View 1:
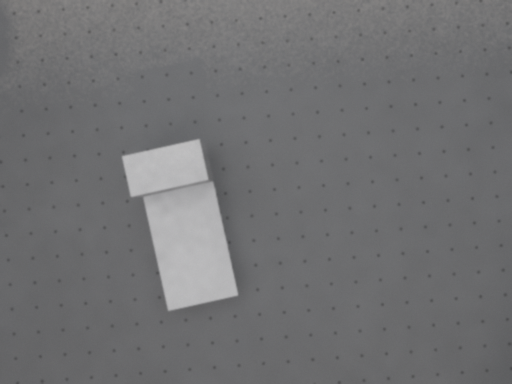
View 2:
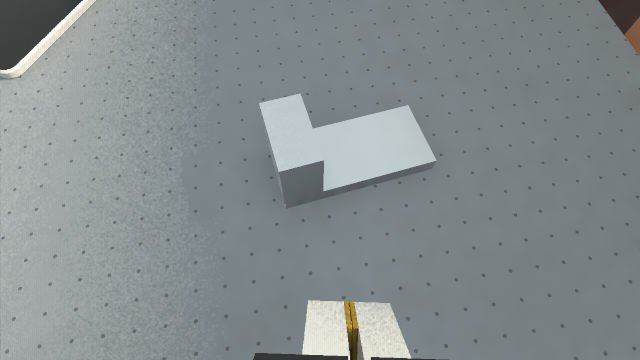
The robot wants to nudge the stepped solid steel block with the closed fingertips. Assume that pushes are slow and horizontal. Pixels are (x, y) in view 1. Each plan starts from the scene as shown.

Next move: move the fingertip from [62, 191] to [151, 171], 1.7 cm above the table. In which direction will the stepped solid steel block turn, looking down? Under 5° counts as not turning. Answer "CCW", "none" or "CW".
CW

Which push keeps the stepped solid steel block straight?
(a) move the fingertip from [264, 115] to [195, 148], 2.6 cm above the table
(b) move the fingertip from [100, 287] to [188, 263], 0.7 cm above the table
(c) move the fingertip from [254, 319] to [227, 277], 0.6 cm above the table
(c)
